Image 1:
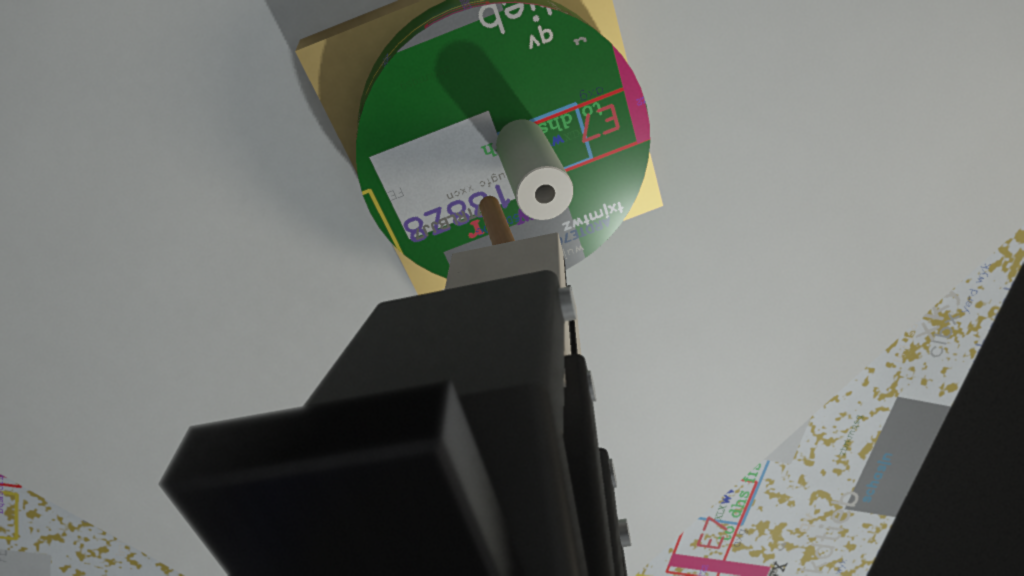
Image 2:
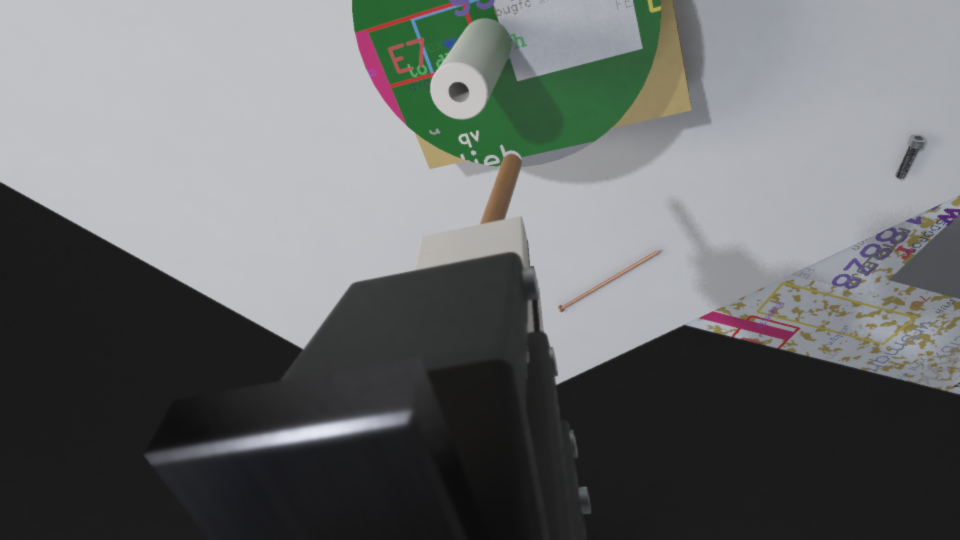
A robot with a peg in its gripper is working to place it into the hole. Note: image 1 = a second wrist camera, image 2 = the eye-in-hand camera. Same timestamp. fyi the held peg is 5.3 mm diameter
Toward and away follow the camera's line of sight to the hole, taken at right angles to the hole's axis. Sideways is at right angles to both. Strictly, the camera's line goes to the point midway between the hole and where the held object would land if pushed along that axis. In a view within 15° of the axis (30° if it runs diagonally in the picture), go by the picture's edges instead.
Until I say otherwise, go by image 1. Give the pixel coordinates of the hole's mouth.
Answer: [545, 194]

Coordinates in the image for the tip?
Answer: [489, 205]

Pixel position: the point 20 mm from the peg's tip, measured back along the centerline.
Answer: [501, 236]

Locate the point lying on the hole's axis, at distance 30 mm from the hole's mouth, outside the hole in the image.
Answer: [567, 240]

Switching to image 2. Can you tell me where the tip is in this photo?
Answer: [512, 162]

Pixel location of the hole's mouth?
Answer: [458, 92]

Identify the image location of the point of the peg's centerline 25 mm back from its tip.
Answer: [494, 215]

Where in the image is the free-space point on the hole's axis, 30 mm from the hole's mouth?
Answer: [433, 136]

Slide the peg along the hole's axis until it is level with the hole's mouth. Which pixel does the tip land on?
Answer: [524, 125]

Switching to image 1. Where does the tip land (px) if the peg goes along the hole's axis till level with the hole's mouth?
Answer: [478, 170]

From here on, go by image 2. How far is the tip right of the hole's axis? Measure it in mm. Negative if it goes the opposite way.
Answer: 22

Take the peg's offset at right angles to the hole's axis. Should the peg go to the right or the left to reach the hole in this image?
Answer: The left

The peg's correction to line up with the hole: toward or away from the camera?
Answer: Toward

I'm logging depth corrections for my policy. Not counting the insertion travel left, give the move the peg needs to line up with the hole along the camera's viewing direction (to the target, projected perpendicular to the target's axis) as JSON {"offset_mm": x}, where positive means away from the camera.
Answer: {"offset_mm": -1}

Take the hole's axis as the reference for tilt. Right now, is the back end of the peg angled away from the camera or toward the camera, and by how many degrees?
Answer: Away from the camera, 3 degrees

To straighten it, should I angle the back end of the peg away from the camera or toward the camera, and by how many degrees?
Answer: Toward the camera, 3 degrees
